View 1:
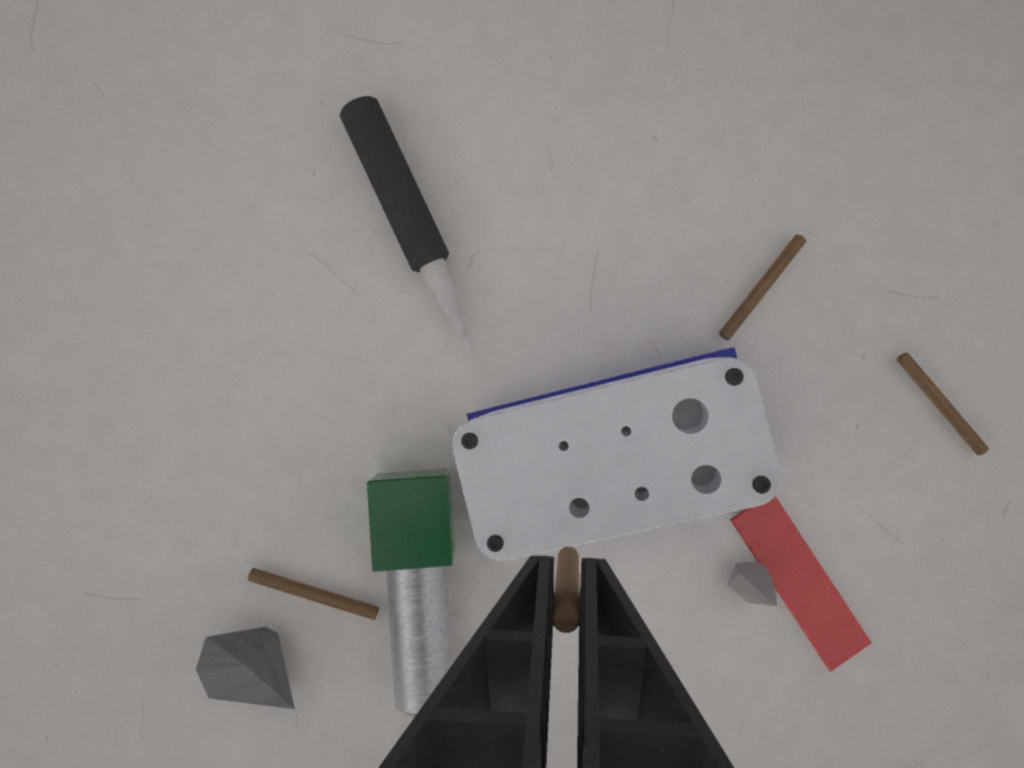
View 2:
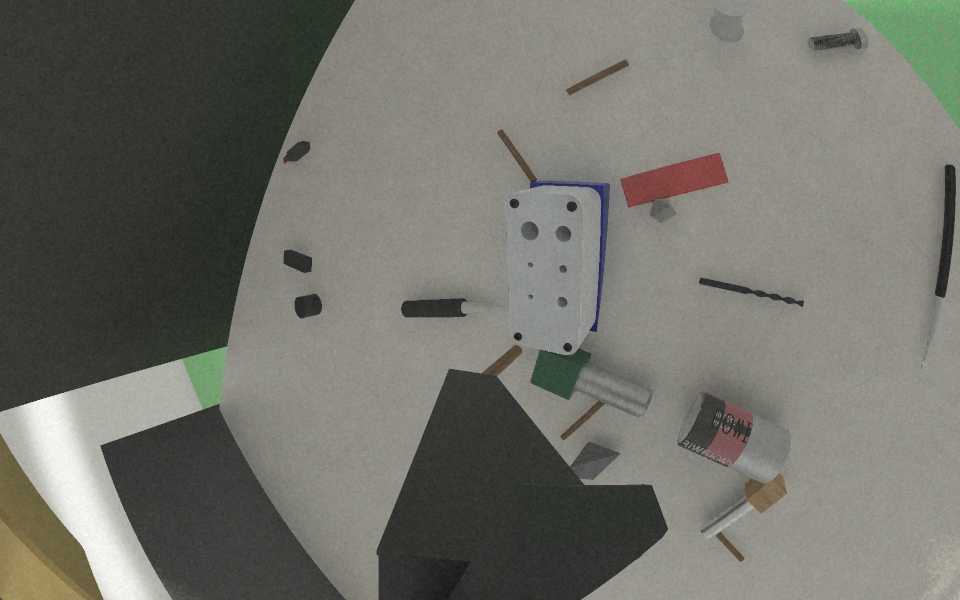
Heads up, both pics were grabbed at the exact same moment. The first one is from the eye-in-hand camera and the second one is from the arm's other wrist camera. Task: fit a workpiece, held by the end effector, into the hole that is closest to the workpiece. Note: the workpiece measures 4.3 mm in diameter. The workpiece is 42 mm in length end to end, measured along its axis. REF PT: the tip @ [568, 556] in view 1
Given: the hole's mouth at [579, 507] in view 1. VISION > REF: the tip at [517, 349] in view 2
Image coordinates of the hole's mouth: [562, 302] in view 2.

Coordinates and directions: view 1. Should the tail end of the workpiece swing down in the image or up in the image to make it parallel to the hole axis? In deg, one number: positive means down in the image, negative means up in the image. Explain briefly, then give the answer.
Tip at [568, 556]
30 mm back along its center line: [566, 597]
If it were straight, that would be at [555, 602]
The difference has a component of 5.4 px up in the image
At about 6.04 px/mm, that's 5.4 / 6.04 = 0.9 mm
Its tail end leans asin(0.9 / 30) = 2° that way, so its tip points down in the image
Final answer: 2
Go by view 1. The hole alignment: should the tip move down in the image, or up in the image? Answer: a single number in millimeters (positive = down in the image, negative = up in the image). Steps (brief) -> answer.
Tip at [568, 556], hole at [579, 507]
Gap along the axis ≈ 51.4 mm
Pushed straight in, it lands at [581, 508]
Its miss has a component of 0.2 px down in the image
Scale that way ≈ 3.69 px/mm
Offset = 0.2 / 3.69 = 0.1 mm
Final answer: -0.1
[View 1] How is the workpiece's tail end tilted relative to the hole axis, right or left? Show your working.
Tip at [568, 556]
30 mm back along its center line: [566, 597]
If it were straight, that would be at [555, 602]
The difference has a component of 11.4 px right
At about 6.09 px/mm, that's 11.4 / 6.09 = 1.9 mm
Its tail end leans asin(1.9 / 30) = 4° that way, so its tip points left
Final answer: right
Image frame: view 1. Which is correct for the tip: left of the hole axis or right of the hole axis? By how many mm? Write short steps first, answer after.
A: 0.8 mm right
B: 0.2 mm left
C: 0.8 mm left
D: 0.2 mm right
Tip at [568, 556], hole at [579, 507]
Gap along the axis ≈ 51.4 mm
Pushed straight in, it lands at [581, 508]
Its miss has a component of 2.8 px right
Scale that way ≈ 3.72 px/mm
Offset = 2.8 / 3.72 = 0.8 mm
Final answer: A
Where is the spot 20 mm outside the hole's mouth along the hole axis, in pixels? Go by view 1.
[574, 523]
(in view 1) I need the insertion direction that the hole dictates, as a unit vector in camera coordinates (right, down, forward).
[0.14, -0.03, 0.99]
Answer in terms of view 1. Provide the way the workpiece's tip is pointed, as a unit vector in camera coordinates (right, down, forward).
[0.08, 0.00, 1.00]
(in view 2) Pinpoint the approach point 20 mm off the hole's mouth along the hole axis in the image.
[547, 318]
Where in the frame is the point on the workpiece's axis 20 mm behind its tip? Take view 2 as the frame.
[491, 373]
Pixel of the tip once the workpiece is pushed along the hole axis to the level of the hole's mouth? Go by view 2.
[562, 300]
